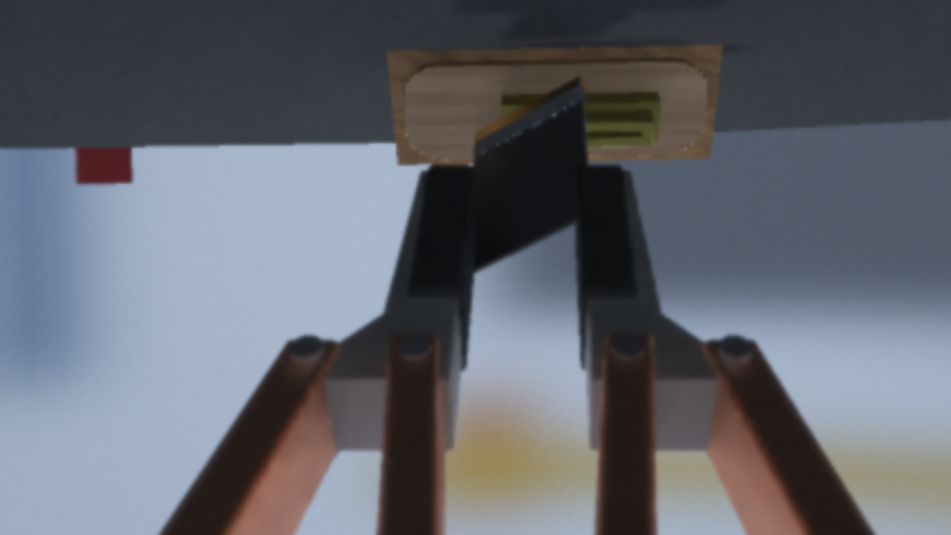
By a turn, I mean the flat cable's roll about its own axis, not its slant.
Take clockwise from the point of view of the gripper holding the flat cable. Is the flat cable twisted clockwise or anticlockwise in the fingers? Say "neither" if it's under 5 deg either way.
Anticlockwise
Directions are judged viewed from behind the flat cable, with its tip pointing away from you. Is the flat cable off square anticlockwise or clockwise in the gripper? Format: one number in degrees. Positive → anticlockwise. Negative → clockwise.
32
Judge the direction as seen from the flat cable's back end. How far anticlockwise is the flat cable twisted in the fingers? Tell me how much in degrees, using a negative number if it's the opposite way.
32
